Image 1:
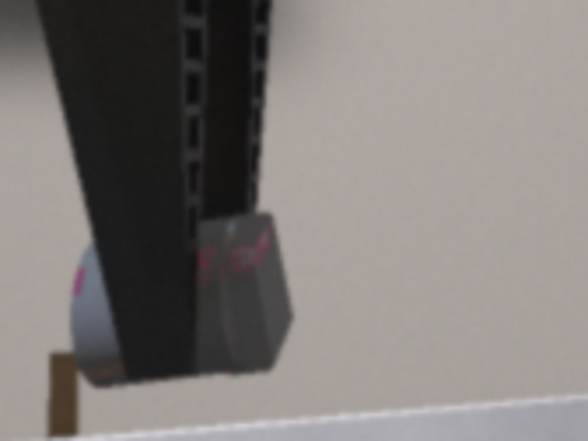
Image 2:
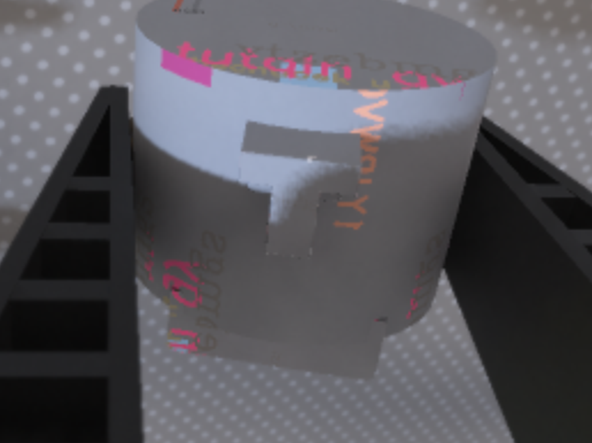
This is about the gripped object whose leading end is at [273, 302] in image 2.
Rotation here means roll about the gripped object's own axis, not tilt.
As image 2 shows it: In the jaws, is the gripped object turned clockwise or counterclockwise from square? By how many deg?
Clockwise, 13.1 deg

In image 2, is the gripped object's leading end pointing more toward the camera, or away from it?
Away

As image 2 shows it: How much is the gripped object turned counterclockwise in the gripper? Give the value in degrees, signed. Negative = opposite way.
-13.1
